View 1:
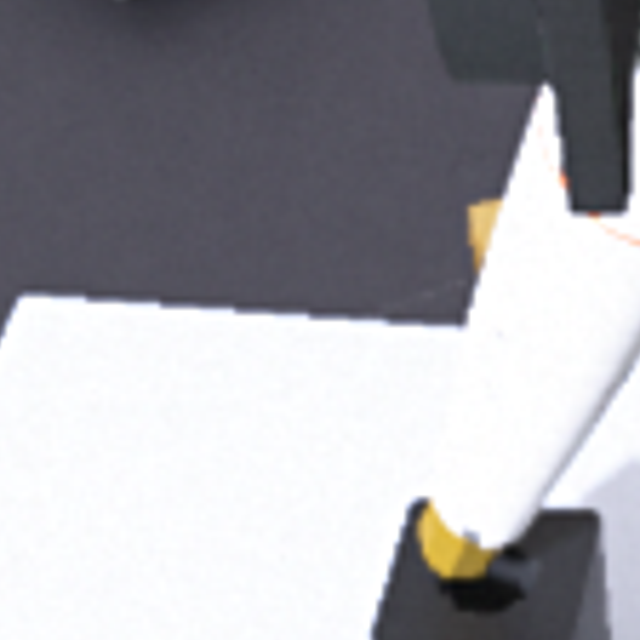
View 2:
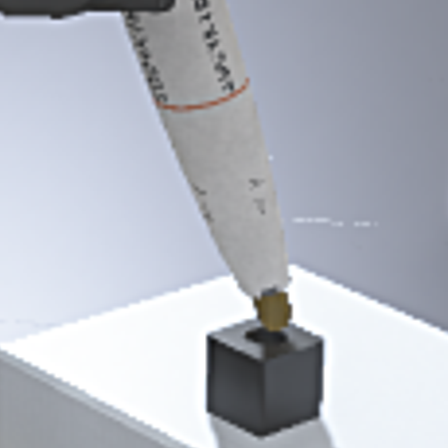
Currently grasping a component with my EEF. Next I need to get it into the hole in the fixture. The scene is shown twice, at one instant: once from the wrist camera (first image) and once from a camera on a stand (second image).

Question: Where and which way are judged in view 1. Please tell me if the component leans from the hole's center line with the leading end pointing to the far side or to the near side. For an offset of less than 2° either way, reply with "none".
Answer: far side
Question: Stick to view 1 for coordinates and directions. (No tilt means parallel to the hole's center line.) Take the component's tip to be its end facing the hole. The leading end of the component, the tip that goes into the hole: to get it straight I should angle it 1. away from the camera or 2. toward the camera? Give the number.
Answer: 2
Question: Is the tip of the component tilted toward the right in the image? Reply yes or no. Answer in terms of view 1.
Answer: no
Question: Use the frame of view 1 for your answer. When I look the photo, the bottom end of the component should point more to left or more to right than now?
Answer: right
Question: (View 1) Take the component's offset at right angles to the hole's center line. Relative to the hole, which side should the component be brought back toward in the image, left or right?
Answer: Right
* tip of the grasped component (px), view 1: (453, 553)
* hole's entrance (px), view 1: (487, 575)
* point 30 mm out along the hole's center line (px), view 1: (424, 29)
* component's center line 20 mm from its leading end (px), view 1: (582, 268)
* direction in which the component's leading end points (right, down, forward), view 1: [-0.36, 0.64, 0.67]
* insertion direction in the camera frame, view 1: [-0.02, 0.76, 0.64]
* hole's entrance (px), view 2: (266, 336)
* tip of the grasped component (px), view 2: (278, 323)
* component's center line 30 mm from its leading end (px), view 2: (191, 62)
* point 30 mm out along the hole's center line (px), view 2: (279, 41)
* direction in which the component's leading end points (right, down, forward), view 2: [0.28, 0.77, 0.57]
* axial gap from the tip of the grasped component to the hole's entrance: 1.0 mm
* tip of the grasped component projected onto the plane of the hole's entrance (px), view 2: (277, 333)
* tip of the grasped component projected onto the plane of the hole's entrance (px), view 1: (455, 570)
